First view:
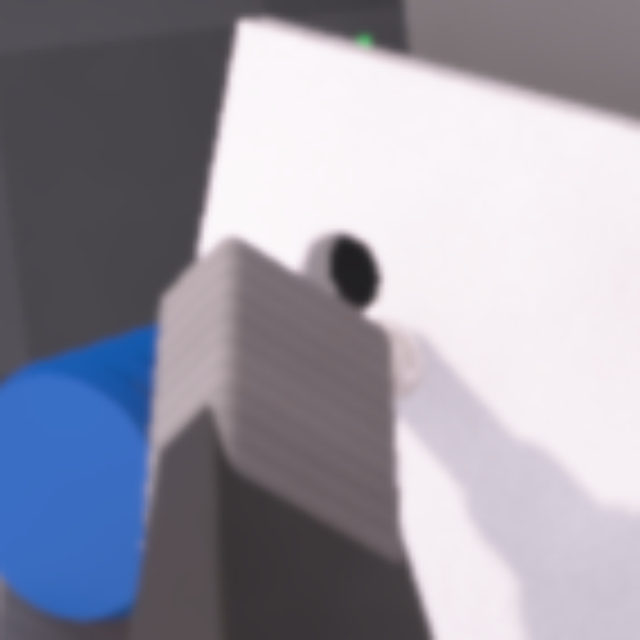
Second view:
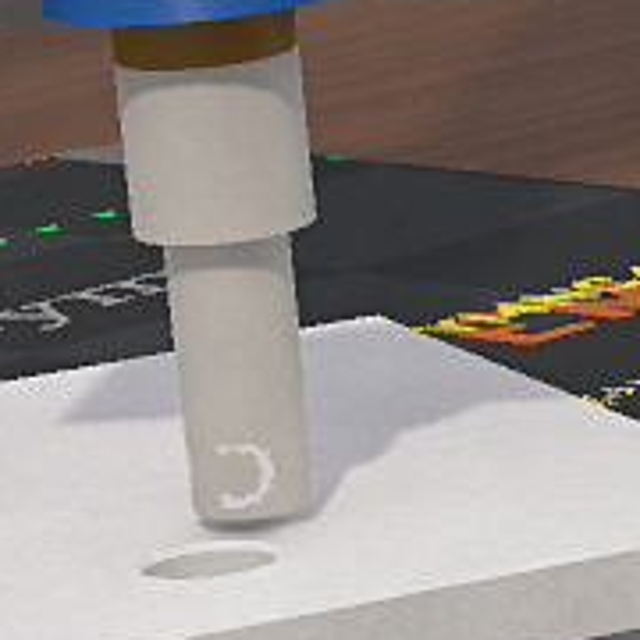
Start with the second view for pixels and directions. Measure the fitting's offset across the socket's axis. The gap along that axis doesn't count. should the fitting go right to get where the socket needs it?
no
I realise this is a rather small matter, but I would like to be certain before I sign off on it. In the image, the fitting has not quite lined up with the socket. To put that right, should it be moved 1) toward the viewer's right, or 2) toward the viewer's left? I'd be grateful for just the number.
2
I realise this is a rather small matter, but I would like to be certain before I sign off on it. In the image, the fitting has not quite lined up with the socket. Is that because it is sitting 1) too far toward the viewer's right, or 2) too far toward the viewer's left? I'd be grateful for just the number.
1
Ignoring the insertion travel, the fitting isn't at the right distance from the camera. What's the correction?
Bring it closer to the camera.
